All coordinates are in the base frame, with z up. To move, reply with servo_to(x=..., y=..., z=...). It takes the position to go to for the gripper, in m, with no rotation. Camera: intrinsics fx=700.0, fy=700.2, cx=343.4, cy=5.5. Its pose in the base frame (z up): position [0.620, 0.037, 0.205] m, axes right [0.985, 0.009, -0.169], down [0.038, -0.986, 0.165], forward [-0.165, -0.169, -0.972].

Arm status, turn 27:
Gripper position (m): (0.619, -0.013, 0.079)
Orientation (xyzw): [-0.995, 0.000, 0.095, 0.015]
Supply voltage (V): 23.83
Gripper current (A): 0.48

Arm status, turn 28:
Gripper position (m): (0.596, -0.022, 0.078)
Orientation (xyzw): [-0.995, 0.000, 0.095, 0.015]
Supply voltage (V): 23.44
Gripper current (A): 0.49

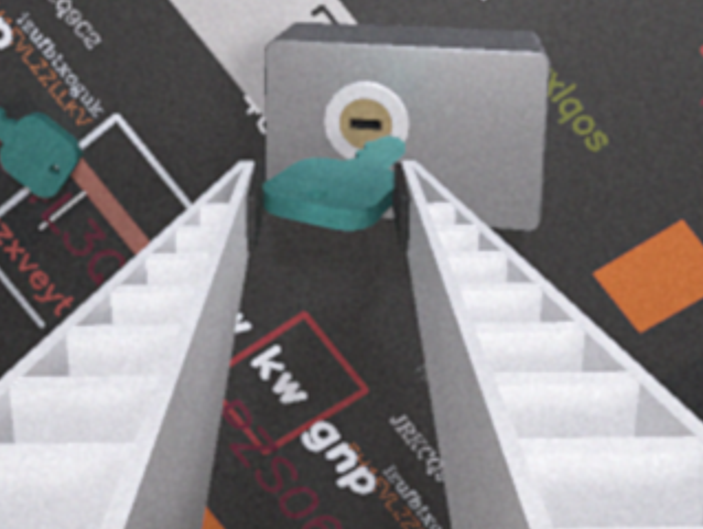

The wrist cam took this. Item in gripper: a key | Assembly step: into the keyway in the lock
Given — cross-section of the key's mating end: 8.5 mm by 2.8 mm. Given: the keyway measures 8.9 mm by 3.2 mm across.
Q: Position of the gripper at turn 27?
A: (0.619, -0.013, 0.079)
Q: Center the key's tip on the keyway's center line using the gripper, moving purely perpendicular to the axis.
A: servo_to(x=0.587, y=-0.023, z=0.078)
